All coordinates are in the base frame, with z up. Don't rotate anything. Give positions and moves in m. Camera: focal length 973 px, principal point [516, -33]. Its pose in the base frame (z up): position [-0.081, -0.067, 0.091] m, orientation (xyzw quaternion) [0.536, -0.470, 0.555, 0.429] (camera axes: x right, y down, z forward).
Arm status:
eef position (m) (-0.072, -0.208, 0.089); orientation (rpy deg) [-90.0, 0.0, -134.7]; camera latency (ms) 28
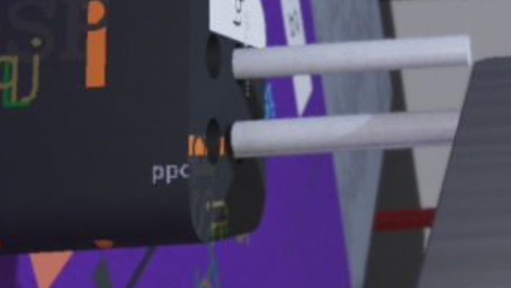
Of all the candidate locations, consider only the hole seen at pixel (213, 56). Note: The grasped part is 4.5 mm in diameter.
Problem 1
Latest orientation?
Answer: [-90.0, 0.0, -134.7]
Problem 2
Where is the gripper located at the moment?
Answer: (-0.072, -0.208, 0.089)
